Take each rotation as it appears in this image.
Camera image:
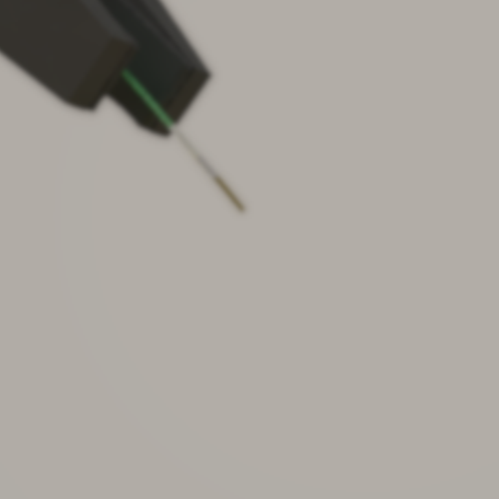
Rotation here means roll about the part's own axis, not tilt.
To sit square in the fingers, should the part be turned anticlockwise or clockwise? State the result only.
Anticlockwise
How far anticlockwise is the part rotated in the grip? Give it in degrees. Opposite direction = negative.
-21
